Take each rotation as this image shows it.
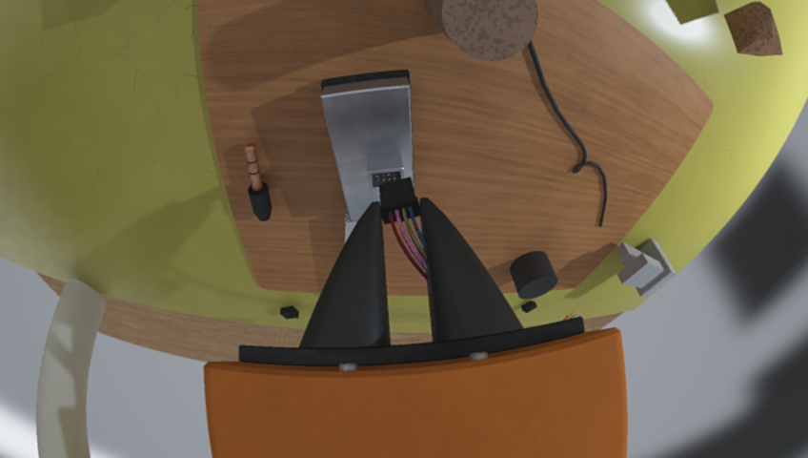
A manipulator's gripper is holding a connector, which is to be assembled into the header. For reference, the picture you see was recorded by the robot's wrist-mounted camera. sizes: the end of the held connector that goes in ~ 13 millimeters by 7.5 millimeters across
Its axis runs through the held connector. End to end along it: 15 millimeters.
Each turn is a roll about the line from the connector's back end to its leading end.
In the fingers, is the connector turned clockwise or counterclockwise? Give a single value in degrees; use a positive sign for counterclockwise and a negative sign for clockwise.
+9.4

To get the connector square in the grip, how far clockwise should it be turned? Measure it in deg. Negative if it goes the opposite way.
+9.4
